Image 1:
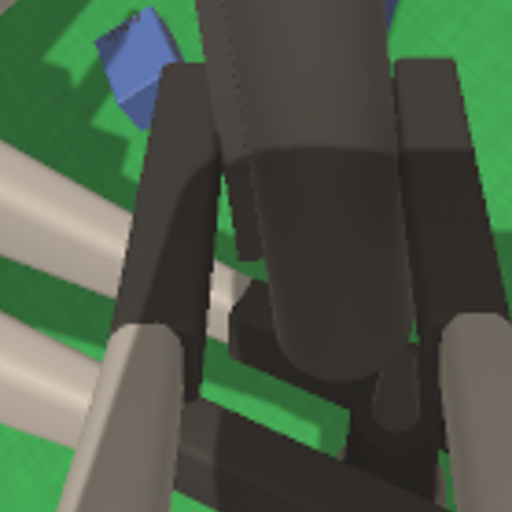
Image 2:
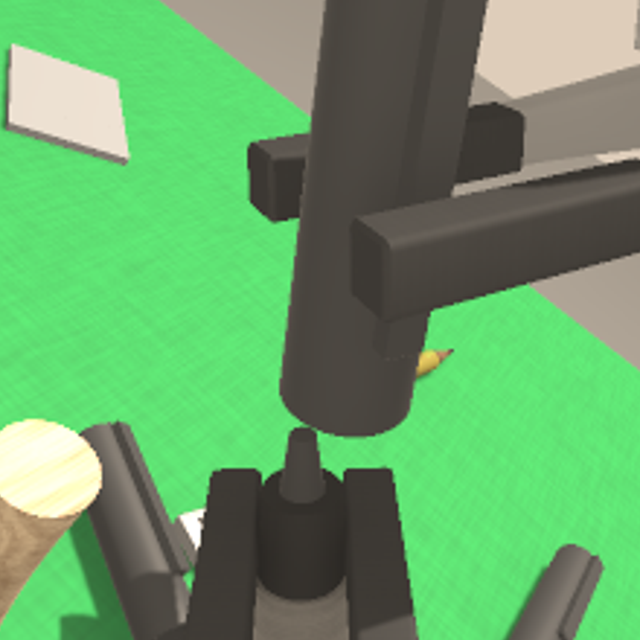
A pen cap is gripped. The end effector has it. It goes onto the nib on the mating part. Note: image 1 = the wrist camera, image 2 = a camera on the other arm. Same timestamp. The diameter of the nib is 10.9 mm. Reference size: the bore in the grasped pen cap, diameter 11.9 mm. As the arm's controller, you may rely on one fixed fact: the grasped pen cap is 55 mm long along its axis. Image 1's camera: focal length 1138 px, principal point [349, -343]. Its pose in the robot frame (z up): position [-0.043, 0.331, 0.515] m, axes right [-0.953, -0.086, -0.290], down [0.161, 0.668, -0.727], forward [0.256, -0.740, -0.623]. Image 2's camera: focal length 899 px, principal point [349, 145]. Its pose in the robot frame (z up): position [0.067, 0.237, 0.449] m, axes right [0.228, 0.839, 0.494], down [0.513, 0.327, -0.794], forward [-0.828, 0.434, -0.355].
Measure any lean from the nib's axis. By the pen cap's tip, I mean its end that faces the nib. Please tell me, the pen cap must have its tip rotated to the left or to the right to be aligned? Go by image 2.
To the right.
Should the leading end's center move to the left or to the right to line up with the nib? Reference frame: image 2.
left
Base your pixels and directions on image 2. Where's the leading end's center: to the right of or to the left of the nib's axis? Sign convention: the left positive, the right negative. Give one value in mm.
-4.7
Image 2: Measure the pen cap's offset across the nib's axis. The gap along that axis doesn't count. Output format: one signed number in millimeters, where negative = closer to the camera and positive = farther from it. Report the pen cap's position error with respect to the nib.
-5.0
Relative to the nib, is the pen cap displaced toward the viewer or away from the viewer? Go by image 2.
Toward the viewer
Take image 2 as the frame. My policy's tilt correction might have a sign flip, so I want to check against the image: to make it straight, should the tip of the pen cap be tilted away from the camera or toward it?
The tip should be tilted toward the camera.
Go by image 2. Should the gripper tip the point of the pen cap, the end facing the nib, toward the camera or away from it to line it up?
Toward the camera
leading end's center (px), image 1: [344, 316]
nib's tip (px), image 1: [400, 358]
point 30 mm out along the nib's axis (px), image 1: [421, 132]
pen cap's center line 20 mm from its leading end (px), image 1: [325, 169]
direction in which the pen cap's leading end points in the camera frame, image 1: [0.09, 0.93, 0.36]
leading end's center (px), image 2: [344, 395]
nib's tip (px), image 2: [302, 434]
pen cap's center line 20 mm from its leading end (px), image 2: [369, 233]
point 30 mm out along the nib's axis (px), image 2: [304, 189]
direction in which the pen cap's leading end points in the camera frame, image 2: [-0.13, 0.93, 0.35]
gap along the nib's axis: 8.0 mm
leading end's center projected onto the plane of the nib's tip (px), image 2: [343, 459]
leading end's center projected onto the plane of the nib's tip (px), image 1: [340, 374]
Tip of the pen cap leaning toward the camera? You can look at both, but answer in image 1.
No
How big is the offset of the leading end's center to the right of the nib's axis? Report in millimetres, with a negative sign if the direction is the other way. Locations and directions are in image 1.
-6.2
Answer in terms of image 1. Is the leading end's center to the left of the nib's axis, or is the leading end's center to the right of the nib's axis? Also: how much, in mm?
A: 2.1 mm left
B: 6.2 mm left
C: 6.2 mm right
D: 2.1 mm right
B
